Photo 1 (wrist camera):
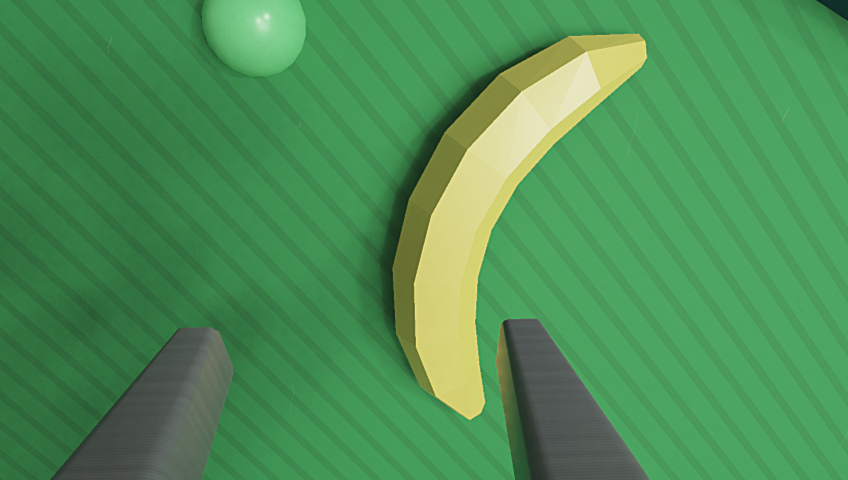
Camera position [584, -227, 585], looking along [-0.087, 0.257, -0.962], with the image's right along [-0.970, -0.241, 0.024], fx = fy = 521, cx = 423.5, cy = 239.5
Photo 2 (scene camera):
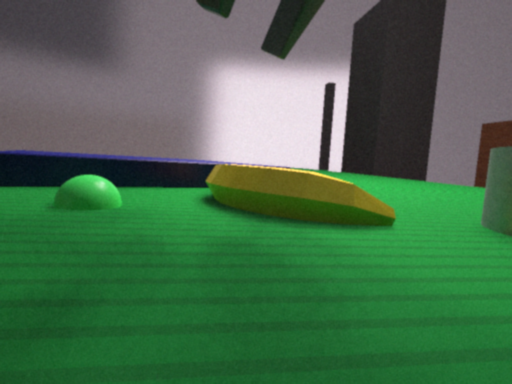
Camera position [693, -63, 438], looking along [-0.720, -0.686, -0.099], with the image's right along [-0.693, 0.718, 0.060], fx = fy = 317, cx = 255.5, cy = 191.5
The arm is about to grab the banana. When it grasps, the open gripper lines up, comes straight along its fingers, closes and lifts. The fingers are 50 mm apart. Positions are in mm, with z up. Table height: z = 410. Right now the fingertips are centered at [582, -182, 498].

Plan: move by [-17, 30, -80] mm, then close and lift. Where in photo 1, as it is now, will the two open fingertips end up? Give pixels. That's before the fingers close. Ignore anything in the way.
[341, 326] and [484, 322]

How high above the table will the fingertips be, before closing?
8 mm

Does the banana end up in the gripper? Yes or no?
Yes

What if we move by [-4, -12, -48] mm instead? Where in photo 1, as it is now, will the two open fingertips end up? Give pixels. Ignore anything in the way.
[310, 229] and [497, 225]

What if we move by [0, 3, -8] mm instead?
[237, 342] and [488, 336]
